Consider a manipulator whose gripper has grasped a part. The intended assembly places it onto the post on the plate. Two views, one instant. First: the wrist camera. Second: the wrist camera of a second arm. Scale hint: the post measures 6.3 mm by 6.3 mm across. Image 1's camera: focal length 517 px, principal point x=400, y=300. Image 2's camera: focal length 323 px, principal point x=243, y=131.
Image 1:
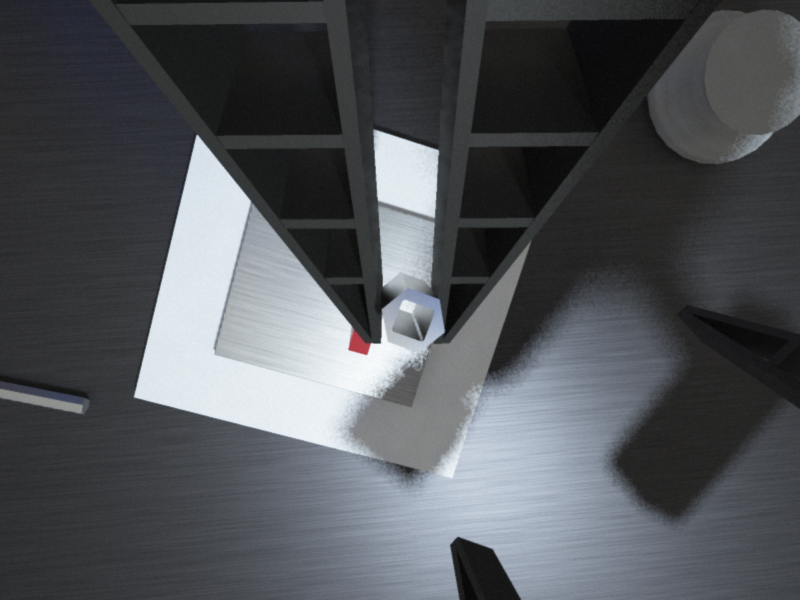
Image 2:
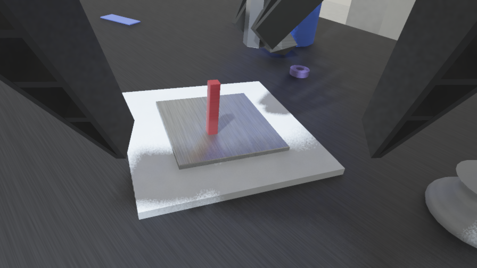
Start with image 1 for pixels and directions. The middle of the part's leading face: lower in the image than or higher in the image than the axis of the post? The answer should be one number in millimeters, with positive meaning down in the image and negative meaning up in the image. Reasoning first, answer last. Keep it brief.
Leading end at x=404, y=297, post at x=360, y=343
Gap along the axis ≈ 23.9 mm
Pushed straight on, it lands at x=399, y=285
Its miss has a component of 57.9 px up in the image
Scale that way ≈ 3.23 px/mm
Offset = 57.9 / 3.23 = 17.9 mm
Answer: -17.9

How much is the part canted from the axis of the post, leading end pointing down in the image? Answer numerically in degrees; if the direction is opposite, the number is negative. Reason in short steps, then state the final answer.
Leading end at x=404, y=297
30 mm back along its center line: x=412, y=319
If it were straight, that would be at x=415, y=319
The difference has a component of 0.7 px up in the image
At about 4.92 px/mm, that's 0.7 / 4.92 = 0.1 mm
Its rear end leans asin(0.1 / 30) = 0° that way
Answer: 0

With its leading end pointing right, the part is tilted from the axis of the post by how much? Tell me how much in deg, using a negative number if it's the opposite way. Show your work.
Leading end at x=404, y=297
30 mm back along its center line: x=412, y=319
If it were straight, that would be at x=415, y=319
The difference has a component of 2.8 px left
At about 4.99 px/mm, that's 2.8 / 4.99 = 0.6 mm
Its rear end leans asin(0.6 / 30) = 1° that way, so its leading end points right
Answer: 1
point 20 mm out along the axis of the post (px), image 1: x=359, y=361
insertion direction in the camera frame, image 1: [-0.06, -0.16, 0.99]
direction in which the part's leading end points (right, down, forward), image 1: [-0.04, -0.15, 0.99]
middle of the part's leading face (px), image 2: x=254, y=44
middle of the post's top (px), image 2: x=214, y=82
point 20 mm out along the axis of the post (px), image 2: x=215, y=49
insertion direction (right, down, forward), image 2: [-0.09, 0.84, 0.54]
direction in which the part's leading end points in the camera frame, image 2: [-0.08, 0.85, 0.53]
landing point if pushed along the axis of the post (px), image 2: x=250, y=83
